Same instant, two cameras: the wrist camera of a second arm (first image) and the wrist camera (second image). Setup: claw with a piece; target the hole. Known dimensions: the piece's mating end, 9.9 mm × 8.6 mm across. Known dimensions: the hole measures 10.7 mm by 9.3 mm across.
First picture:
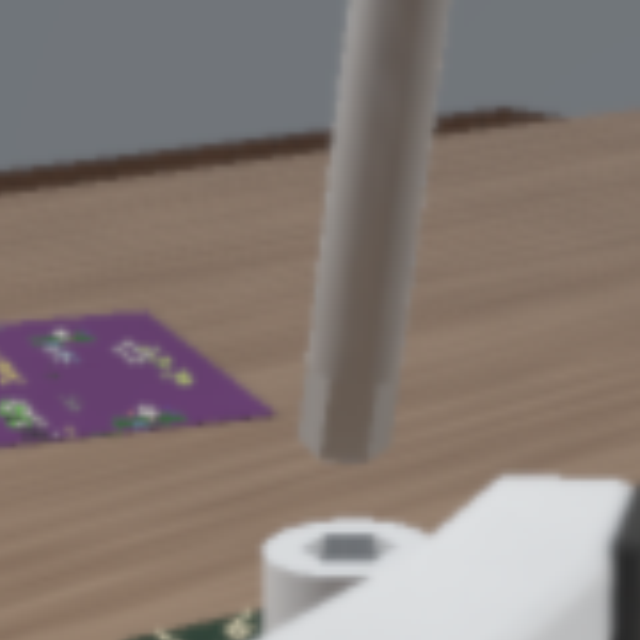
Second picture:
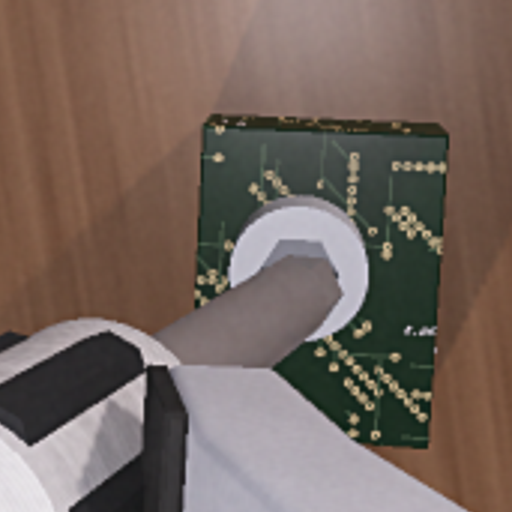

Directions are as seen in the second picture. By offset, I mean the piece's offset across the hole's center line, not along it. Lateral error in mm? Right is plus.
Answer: 1.0 mm

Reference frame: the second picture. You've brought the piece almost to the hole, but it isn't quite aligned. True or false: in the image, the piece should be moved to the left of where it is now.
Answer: True

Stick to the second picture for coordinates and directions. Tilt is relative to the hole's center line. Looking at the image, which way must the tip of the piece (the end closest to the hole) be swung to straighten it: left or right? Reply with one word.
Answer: left

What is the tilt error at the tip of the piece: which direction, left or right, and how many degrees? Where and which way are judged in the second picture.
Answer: Right, 13°

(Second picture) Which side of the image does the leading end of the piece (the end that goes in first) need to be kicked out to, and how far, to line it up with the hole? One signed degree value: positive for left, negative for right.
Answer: 13°
